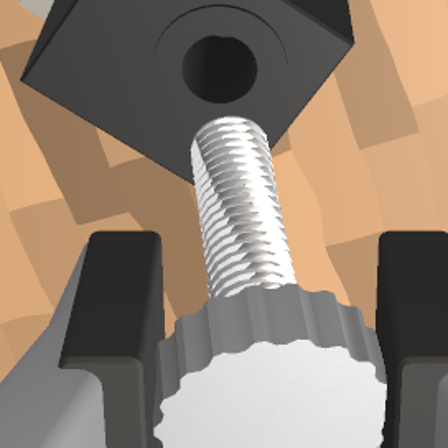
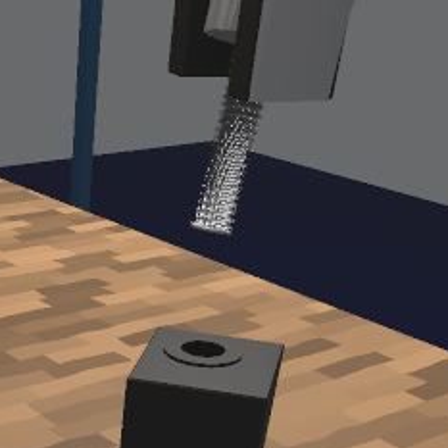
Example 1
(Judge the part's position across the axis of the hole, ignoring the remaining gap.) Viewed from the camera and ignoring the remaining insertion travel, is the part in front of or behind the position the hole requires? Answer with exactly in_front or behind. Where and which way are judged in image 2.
behind

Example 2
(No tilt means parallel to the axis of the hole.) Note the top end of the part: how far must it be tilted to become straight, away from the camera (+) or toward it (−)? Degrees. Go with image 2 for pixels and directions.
-12°

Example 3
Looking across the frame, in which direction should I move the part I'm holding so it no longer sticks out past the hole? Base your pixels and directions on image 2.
To the right.

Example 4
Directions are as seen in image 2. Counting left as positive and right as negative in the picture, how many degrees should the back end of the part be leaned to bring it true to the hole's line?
7°

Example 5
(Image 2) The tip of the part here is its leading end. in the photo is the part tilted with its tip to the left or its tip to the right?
left

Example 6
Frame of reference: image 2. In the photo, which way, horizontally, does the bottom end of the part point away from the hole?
Left
